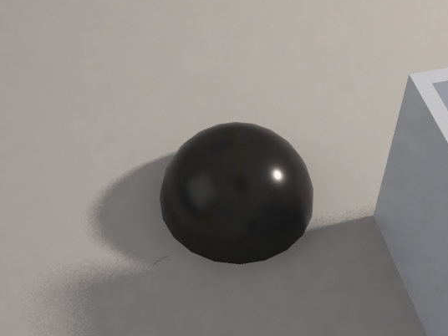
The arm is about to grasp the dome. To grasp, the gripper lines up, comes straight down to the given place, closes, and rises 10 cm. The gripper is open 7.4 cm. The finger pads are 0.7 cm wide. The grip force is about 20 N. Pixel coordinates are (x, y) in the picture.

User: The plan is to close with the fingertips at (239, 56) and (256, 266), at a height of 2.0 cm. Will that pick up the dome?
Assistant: No
